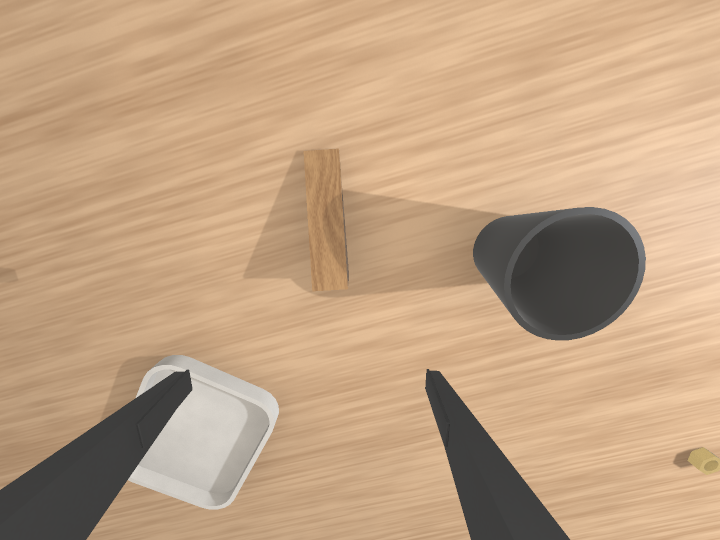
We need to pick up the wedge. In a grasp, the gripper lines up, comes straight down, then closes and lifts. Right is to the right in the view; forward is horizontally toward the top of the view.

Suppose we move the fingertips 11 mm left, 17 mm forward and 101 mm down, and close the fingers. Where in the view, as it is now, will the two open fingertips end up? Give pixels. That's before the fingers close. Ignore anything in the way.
(252, 263) and (377, 263)

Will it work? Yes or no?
No

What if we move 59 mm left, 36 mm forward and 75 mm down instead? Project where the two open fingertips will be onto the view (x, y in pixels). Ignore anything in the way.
(149, 242) and (296, 242)

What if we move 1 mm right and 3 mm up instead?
(190, 384) and (431, 383)

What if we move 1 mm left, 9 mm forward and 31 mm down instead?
(224, 319) and (409, 319)
